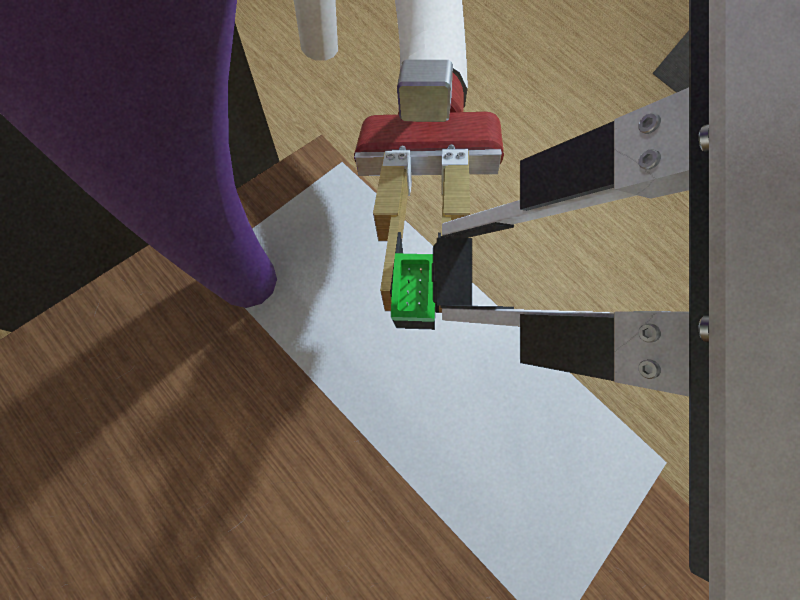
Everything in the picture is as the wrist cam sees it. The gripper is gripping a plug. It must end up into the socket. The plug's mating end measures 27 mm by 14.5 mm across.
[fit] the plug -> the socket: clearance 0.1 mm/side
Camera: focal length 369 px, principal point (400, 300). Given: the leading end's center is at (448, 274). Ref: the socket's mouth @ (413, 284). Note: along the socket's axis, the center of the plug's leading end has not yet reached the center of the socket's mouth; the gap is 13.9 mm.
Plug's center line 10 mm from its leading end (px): (452, 272)
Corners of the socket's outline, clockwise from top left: (400, 259), (429, 259), (427, 311), (397, 310)
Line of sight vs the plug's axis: 11.5 deg
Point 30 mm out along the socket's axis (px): (408, 260)
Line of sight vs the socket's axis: 20.0 deg
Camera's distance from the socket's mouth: 18.5 cm
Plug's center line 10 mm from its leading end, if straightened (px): (448, 265)
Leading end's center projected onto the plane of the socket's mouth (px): (447, 284)
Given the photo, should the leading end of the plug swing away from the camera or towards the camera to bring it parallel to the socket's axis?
Towards
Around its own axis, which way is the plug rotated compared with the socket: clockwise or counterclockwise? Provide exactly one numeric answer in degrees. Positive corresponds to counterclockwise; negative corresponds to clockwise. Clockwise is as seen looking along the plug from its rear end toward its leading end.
3.2
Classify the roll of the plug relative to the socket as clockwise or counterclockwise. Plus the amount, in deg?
3.2 deg counterclockwise
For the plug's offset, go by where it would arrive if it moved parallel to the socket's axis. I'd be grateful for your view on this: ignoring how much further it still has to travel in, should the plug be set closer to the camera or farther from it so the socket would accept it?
farther
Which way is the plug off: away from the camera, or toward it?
toward
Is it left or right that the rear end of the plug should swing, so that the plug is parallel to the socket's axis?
Left
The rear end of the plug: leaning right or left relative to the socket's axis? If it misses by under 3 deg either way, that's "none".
Right
